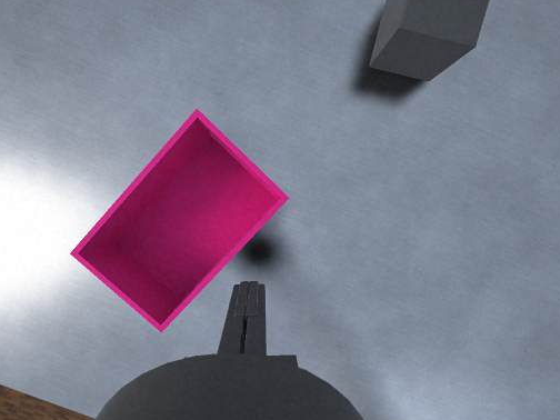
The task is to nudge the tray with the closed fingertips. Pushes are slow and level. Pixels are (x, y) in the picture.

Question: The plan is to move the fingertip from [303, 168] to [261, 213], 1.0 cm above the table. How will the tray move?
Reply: It slides, and turns clockwise by about 15° (seen from above).
